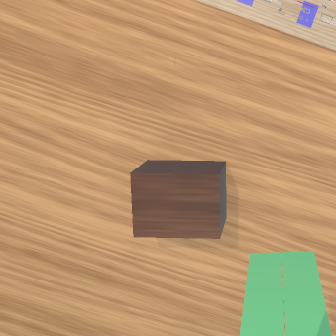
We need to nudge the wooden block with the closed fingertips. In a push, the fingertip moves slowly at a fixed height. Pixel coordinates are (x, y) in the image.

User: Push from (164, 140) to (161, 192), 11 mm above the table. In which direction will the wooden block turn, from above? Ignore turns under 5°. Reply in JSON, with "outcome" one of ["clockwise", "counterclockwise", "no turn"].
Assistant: {"outcome": "counterclockwise"}
